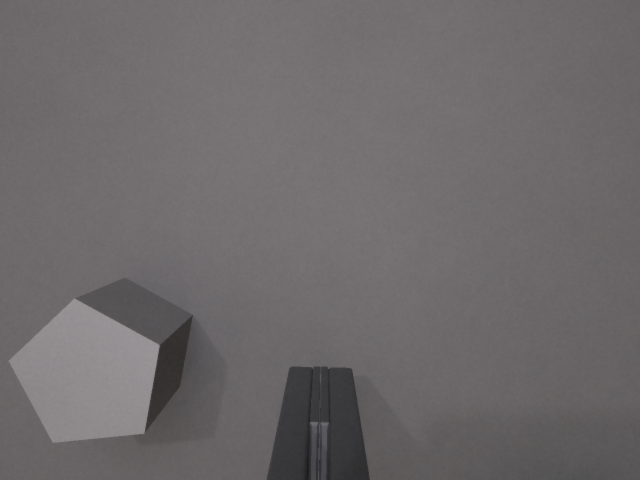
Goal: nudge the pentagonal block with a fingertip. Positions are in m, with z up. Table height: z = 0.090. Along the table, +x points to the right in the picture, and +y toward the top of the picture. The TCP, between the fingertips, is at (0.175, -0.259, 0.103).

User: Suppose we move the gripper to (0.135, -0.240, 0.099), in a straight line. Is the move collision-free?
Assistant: No.
